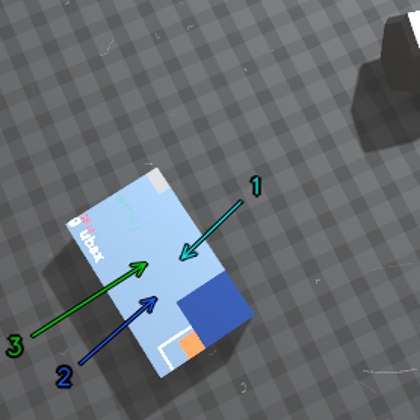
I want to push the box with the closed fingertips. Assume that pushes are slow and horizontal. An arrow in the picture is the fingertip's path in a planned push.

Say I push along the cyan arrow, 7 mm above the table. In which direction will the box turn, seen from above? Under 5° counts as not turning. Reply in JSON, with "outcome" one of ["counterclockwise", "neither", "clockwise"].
{"outcome": "neither"}
